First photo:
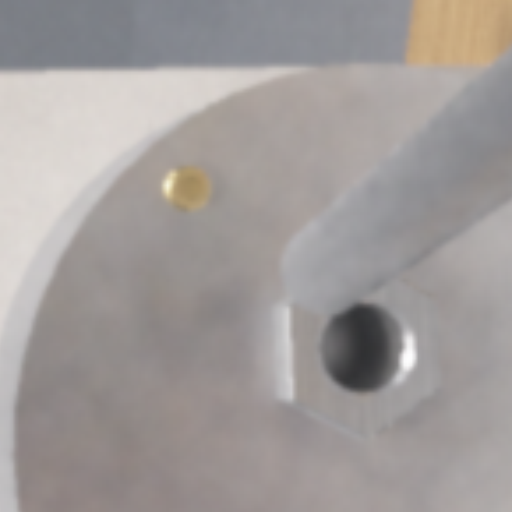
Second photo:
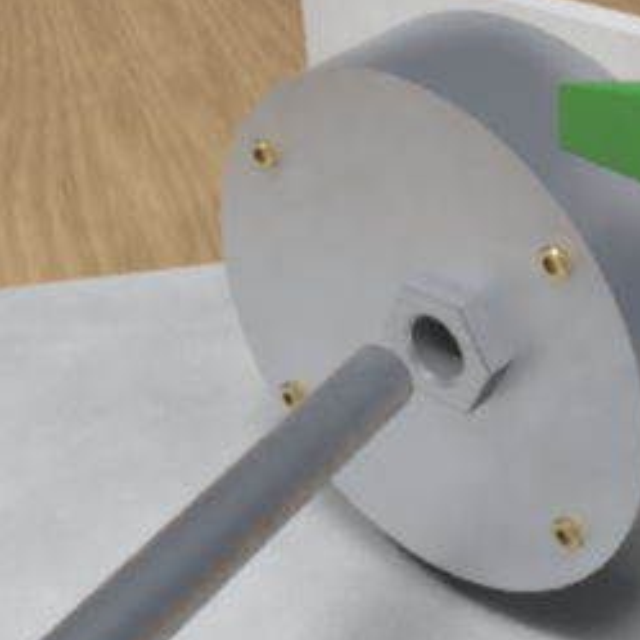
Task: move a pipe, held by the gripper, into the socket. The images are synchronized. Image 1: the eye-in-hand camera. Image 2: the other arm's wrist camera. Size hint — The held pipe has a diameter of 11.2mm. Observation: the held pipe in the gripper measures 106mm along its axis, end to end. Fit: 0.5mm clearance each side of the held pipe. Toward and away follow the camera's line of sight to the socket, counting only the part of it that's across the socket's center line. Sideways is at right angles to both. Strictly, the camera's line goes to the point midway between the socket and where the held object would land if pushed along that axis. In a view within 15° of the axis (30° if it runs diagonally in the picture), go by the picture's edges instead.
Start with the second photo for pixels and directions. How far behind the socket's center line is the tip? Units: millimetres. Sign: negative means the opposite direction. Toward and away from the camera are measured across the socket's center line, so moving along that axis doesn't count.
-16
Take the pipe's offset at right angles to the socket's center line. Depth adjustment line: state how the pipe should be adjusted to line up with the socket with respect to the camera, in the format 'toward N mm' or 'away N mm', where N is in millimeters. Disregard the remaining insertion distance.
away 16 mm
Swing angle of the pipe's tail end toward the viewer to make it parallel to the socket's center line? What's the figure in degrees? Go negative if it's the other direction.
-8
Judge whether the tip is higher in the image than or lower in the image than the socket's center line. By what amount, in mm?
higher, 1 mm
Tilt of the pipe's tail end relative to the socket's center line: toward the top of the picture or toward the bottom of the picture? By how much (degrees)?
down, 7 degrees
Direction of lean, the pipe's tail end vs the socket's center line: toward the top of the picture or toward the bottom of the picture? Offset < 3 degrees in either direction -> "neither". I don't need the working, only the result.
down
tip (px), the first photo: [324, 270]
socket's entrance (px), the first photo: [365, 347]
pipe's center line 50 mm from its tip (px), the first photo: [456, 169]
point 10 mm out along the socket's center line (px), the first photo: [388, 349]
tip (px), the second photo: [382, 376]
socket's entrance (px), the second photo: [433, 350]
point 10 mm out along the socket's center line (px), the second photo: [394, 378]
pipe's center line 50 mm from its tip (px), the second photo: [176, 572]
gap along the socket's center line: 23 mm
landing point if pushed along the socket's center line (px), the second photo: [477, 311]
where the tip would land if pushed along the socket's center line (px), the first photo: [277, 273]
